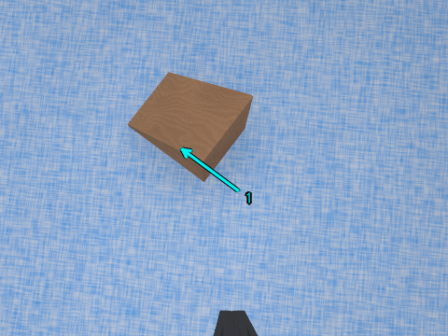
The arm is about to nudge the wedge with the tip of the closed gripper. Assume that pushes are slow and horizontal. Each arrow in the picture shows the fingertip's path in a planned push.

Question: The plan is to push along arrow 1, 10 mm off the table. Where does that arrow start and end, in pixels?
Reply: From [237, 190] to [182, 149]

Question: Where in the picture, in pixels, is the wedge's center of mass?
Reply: [196, 126]

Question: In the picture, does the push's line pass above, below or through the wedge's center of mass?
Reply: Below it

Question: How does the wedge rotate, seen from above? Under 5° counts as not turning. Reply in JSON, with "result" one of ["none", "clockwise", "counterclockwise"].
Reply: {"result": "clockwise"}
